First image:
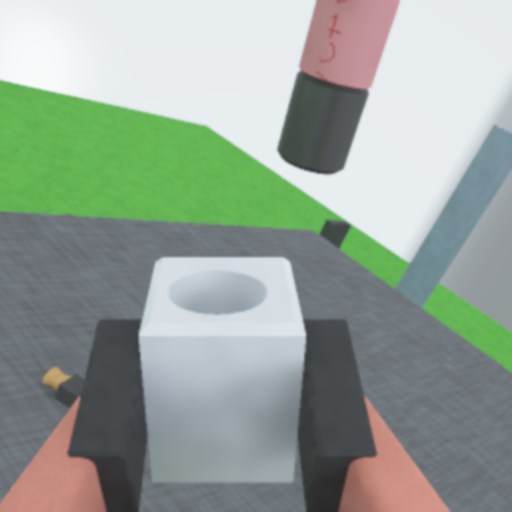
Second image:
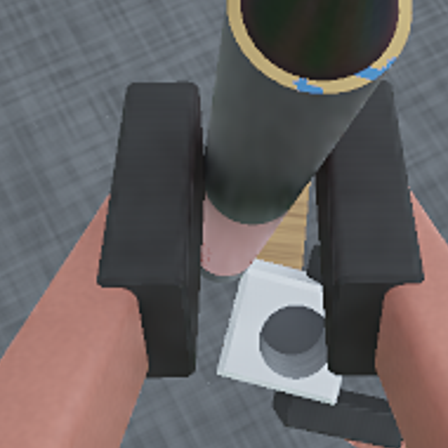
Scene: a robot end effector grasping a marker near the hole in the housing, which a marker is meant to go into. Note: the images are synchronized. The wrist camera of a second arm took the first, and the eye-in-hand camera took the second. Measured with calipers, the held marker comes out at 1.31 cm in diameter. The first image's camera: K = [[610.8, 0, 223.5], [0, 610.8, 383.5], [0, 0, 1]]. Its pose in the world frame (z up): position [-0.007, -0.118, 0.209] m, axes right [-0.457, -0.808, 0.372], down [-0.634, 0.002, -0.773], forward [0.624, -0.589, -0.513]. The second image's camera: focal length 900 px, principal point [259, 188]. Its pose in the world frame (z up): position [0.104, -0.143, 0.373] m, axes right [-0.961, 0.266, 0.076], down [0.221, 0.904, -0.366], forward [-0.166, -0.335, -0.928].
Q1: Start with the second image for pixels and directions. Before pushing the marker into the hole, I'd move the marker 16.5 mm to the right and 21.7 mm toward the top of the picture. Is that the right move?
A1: Not yet. That move goes the wrong way. Swing the marker's tail end 5° to the left and 11° toward the bottom of the picture, pivoting on its leading end. Move the marker 16.5 mm to the right and 21.7 mm toward the bottom of the picture. Then push it straight in.
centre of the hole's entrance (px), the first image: [217, 291]
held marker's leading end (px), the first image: [308, 163]
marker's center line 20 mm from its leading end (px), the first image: [344, 44]
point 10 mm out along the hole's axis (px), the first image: [217, 235]
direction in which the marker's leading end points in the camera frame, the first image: [-0.22, 0.78, 0.59]
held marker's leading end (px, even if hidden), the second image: [221, 252]
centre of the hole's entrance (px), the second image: [295, 342]
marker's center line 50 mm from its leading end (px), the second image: [237, 212]
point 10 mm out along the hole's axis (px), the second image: [297, 349]
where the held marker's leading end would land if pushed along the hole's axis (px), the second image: [224, 248]
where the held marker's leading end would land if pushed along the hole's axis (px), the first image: [302, 244]
